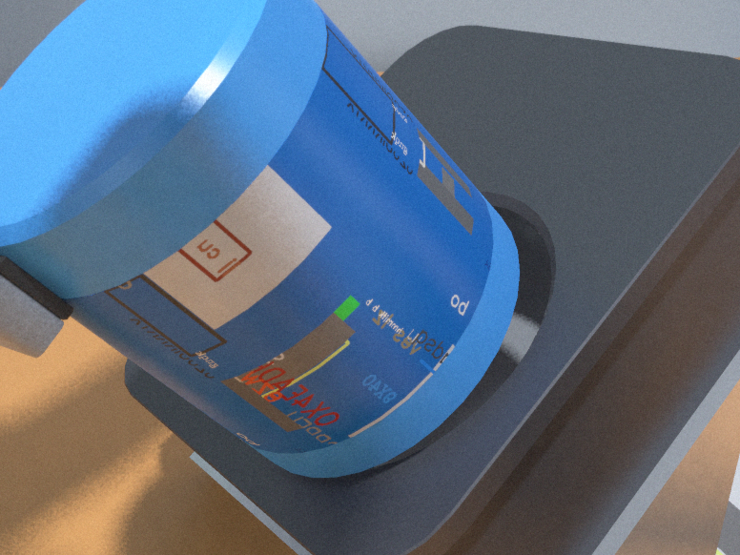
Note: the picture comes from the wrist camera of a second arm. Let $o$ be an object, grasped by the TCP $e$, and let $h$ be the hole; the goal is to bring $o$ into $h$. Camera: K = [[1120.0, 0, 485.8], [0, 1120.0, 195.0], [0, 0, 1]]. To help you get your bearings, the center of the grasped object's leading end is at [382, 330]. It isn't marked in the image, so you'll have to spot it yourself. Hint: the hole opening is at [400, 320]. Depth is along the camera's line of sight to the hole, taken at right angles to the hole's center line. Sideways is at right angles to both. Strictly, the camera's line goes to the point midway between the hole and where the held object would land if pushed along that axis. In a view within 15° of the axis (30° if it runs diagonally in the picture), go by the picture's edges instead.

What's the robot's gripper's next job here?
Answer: Swing the object's rear end 4 degrees to the right and 3 degrees further from the camera, pivoting on its leading end. Move the object 3.9 mm to the right and 2.6 mm further from the camera. Then slide it straight in.
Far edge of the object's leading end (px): [325, 265]
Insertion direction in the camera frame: [0.49, 0.67, 0.56]
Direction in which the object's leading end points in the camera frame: [0.52, 0.60, 0.61]
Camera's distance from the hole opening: 23.2 cm
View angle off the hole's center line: 54 degrees
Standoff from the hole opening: 2.9 mm
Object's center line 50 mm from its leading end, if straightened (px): [230, 159]
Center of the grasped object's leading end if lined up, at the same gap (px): [392, 311]
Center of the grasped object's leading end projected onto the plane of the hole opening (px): [390, 339]
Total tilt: 5 degrees
